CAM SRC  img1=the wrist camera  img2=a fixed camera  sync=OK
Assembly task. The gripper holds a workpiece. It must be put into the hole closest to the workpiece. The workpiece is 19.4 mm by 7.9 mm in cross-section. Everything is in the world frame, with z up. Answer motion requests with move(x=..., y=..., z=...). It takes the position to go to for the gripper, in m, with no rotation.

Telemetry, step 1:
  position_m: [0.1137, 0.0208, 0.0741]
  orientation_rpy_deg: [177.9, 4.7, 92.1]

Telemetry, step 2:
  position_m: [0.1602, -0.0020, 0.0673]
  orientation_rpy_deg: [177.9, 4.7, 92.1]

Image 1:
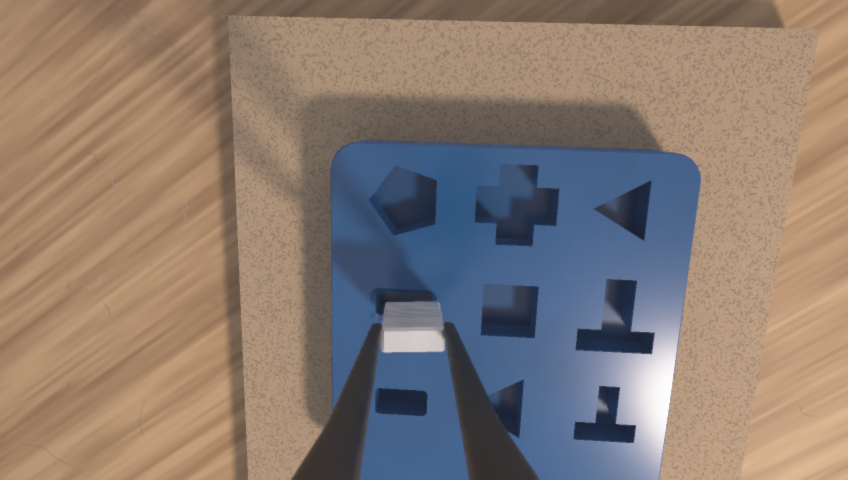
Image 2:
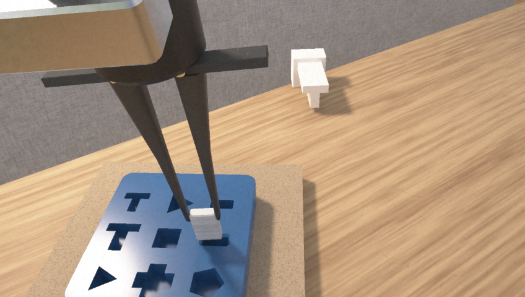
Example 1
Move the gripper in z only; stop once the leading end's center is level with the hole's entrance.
move(x=0.1602, y=-0.0020, z=0.0648)

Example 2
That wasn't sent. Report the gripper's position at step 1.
[0.1137, 0.0208, 0.0741]

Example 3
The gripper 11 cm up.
move(x=0.1602, y=-0.0020, z=0.1773)
